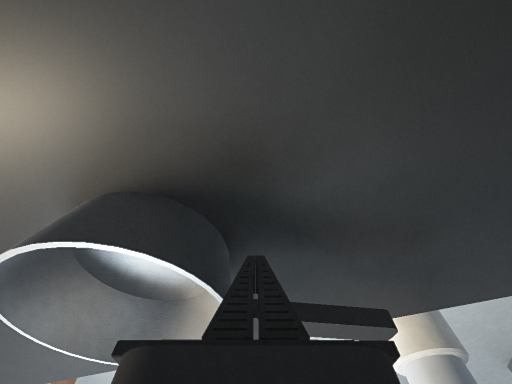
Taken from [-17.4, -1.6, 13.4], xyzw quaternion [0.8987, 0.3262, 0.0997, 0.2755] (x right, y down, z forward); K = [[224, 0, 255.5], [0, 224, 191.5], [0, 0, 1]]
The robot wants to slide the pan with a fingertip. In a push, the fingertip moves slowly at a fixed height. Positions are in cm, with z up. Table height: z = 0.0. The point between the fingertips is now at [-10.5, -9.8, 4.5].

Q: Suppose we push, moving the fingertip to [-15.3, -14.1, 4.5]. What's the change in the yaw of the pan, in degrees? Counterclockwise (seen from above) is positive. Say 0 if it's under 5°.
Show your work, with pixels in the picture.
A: The push goes from [255, 257] to [150, 259].
In the picture, it goes mostly left.
The center of mass is at [151, 276]. Projected to the push's height, it's at [138, 305].
The push's line passes above the center of mass.
Pushing left, above the center of mass, turns it counterclockwise.
Answer: 20

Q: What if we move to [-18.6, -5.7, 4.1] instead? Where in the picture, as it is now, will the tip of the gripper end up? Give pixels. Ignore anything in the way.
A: [165, 112]

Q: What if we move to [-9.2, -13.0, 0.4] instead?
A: [243, 244]
